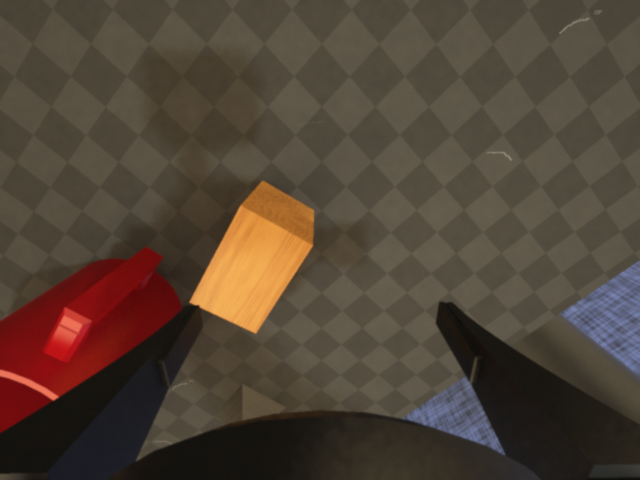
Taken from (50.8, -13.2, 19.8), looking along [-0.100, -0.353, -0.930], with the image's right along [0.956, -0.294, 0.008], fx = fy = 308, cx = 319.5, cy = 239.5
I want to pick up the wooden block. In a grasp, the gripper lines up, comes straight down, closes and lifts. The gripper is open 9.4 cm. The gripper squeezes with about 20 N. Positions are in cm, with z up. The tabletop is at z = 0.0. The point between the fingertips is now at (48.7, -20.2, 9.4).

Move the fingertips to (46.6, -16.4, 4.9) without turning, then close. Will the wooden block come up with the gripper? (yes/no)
no

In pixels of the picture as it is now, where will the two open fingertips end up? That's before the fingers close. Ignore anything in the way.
(163, 211) and (351, 209)

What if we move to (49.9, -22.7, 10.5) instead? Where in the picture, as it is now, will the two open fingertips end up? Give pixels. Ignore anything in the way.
(249, 376) and (487, 372)

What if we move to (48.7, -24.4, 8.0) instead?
(248, 366) and (439, 363)
